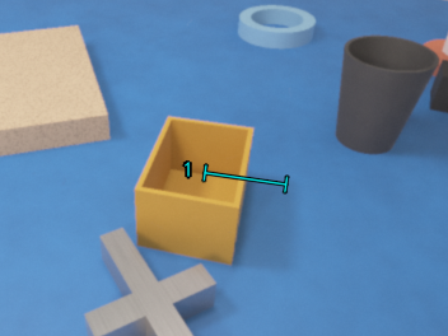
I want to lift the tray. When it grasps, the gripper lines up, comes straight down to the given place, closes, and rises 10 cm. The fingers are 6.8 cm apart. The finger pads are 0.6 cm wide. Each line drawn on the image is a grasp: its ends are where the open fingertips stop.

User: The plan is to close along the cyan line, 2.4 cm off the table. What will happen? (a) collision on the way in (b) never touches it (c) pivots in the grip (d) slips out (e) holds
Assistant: e
